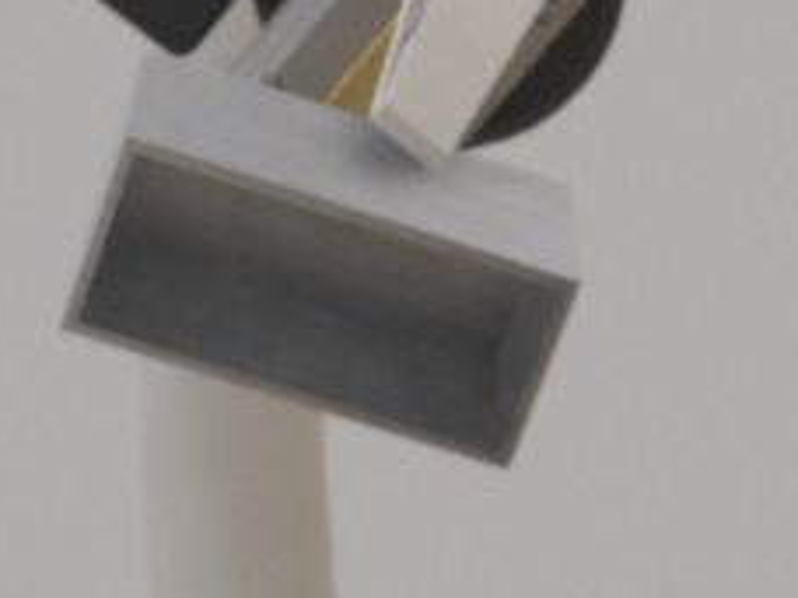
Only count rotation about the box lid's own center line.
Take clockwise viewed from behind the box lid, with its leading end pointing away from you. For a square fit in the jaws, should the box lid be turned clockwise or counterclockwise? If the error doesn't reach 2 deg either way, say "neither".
counterclockwise
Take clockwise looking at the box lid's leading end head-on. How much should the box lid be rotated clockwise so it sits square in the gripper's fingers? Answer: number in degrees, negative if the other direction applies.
19
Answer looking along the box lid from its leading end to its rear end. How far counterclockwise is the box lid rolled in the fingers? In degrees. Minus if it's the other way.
19
